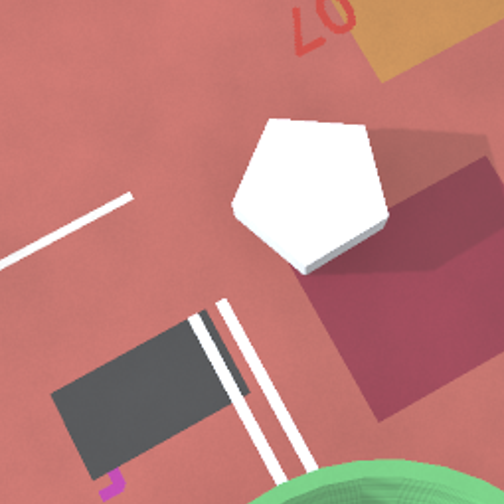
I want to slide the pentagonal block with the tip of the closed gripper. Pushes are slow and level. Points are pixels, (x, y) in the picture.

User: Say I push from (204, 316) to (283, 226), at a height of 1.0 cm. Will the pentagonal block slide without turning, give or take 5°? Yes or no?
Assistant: Yes
